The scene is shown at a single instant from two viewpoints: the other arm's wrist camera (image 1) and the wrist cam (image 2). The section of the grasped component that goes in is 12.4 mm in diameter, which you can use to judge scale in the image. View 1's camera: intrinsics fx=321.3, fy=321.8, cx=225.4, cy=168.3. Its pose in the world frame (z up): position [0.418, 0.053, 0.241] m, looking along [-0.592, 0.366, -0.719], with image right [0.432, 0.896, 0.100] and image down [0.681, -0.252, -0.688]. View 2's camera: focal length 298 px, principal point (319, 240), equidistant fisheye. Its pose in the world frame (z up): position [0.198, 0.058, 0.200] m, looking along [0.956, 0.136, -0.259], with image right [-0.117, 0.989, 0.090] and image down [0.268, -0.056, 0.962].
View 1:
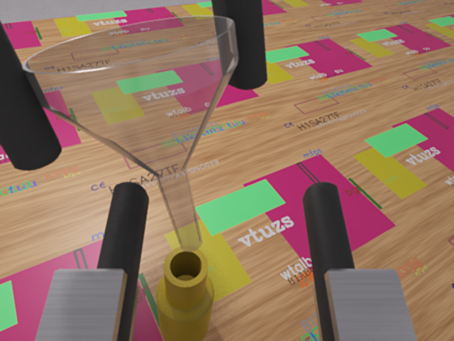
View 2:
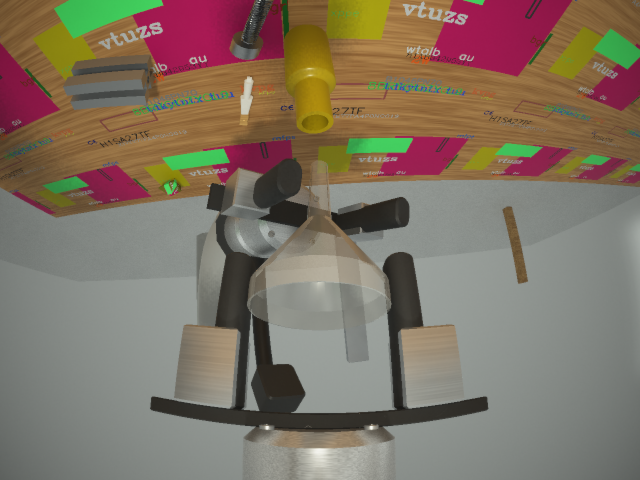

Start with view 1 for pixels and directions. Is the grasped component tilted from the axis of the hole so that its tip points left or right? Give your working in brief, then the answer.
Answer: Tip at (191, 243)
50 mm back along its center line: (163, 146)
If it were straight, that would be at (194, 164)
The difference has a component of 33.1 px left
At about 2.93 px/mm, that's 33.1 / 2.93 = 11.3 mm
Its rear end leans asin(11.3 / 50) = 13° that way, so its tip points right
Answer: right
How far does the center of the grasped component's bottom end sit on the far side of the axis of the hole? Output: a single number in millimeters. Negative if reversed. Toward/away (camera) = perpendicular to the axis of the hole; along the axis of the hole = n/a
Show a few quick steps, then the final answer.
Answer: View 1: tip at (191, 243), hole at (185, 265)
View 2: tip at (319, 166), hole at (315, 122)
Let g be the gap along the axis, d the offset away from view 1's camera, and s the offset to the right in view 1
s ≈ 2.3 mm
In view 1 it looks 9.3 mm out along the axis: 0.45 g + 0.89 d - 0.01 s = 9.3
In view 2 it looks 25.7 mm out along the axis: 0.79 g - 0.51 d + 0.33 s = 25.7
Solving: g = 28.9 mm, d = -4.1 mm
Answer: -4.1
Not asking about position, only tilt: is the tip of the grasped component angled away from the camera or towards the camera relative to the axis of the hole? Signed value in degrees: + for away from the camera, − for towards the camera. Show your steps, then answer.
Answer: Tip at (191, 243)
50 mm back along its center line: (163, 146)
If it were straight, that would be at (194, 164)
The difference has a component of 22.7 px away from the camera
At about 2.03 px/mm, that's 22.7 / 2.03 = 11.2 mm
Its rear end leans asin(11.2 / 50) = 13° that way, so its tip points towards the camera
Answer: -13
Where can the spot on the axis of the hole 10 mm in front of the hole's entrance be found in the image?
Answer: (186, 255)
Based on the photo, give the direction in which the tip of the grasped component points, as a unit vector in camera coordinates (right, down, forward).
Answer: [0.14, 0.82, 0.55]
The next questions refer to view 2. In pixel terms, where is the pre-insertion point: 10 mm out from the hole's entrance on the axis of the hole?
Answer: (316, 135)
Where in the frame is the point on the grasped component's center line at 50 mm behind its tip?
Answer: (319, 238)
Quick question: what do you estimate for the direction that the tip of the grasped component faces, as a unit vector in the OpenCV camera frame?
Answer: [0.00, -0.84, 0.54]
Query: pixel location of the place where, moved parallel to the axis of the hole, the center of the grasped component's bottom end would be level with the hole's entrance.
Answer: (315, 127)
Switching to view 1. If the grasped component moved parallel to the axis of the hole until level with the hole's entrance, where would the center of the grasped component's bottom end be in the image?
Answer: (190, 273)
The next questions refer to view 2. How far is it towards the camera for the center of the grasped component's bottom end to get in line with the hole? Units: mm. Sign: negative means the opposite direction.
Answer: 4.7
